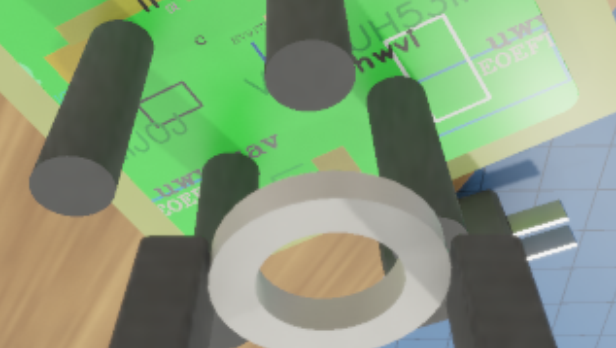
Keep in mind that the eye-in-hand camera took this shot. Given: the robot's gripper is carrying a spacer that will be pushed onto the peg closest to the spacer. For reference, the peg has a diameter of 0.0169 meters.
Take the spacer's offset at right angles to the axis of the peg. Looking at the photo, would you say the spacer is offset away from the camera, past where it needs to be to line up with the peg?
No
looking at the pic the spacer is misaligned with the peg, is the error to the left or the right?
to the right
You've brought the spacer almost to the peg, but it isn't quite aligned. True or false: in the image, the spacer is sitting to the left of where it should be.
False
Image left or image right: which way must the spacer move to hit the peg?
Image left
